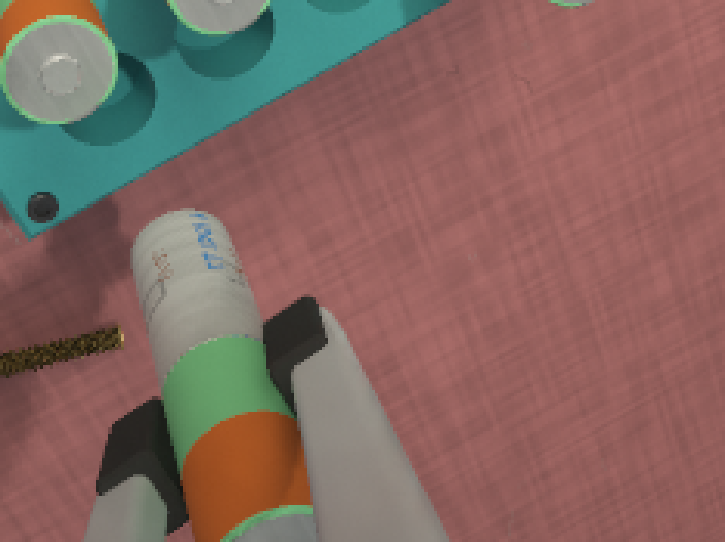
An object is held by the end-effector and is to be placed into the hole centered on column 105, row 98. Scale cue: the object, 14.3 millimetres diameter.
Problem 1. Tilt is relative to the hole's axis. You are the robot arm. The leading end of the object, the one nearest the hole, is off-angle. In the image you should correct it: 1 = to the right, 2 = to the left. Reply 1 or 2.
2
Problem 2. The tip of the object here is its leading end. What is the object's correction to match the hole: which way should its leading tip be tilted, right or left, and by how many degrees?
Left, 2 degrees
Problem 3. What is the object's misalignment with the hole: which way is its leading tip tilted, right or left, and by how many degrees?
Right, 2 degrees
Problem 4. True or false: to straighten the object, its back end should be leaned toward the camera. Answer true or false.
true
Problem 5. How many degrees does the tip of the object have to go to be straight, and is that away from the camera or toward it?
2°, away from the camera
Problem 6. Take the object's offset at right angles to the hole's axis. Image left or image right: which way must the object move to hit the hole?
Image left
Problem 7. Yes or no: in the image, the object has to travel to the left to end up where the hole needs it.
Yes
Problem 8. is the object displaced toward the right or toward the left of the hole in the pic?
toward the right
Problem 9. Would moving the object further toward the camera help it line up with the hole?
Yes
